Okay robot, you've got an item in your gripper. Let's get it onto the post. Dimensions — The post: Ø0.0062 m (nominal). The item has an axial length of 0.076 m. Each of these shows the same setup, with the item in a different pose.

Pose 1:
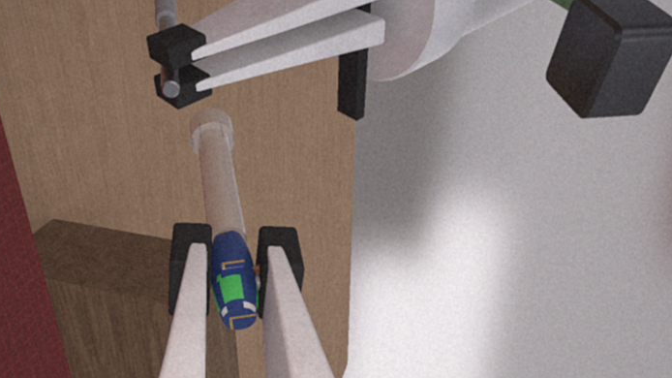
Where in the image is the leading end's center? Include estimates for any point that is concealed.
[210, 126]
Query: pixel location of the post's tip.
[170, 90]
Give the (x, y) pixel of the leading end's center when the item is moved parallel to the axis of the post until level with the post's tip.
[203, 83]

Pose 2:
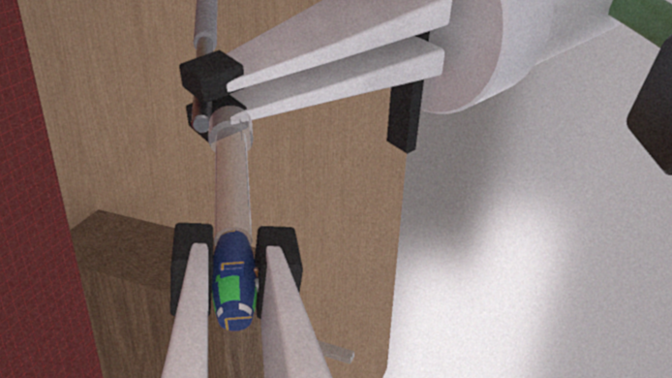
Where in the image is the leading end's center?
[230, 124]
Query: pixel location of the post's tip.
[201, 124]
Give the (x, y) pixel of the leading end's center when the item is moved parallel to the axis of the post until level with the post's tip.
[230, 118]

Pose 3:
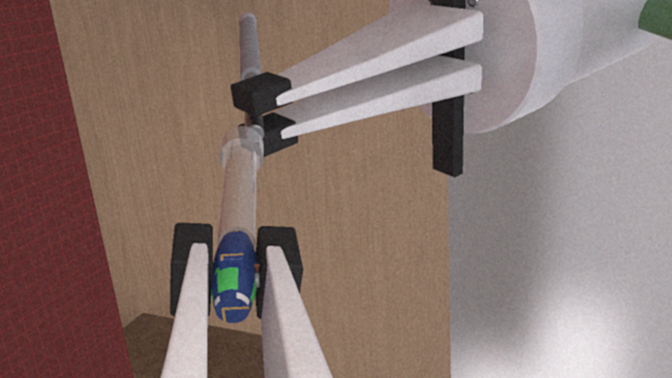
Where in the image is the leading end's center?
[242, 145]
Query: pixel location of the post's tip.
[254, 134]
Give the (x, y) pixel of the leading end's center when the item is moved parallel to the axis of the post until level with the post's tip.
[242, 132]

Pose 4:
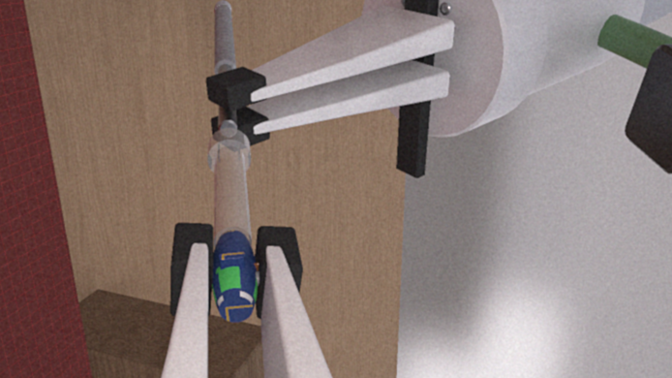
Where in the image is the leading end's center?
[228, 146]
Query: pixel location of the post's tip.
[228, 129]
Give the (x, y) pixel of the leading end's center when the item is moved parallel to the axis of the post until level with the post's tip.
[228, 129]

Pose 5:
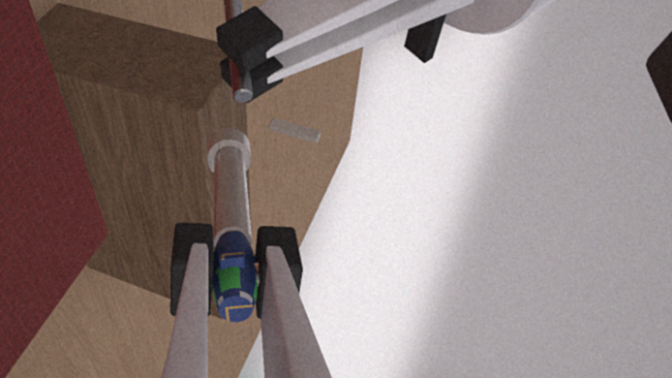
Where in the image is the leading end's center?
[228, 146]
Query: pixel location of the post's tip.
[243, 97]
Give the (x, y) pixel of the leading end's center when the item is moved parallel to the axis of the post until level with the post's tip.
[225, 111]

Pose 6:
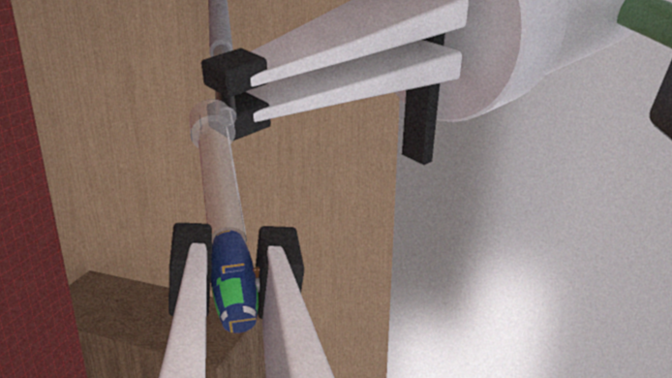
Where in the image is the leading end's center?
[210, 117]
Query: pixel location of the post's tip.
[226, 117]
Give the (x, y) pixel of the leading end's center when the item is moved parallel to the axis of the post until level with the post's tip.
[210, 115]

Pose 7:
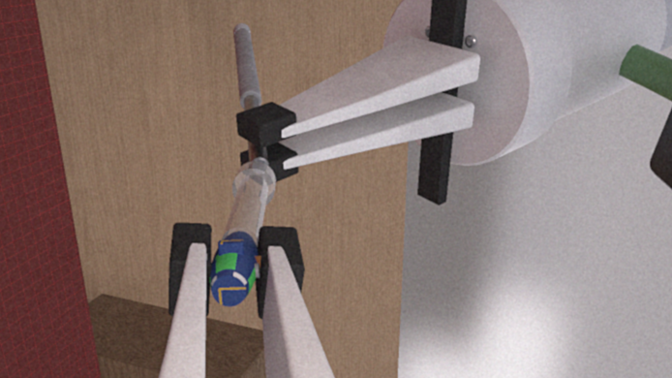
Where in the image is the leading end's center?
[255, 180]
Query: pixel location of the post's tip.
[259, 166]
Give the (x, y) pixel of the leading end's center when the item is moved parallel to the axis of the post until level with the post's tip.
[253, 166]
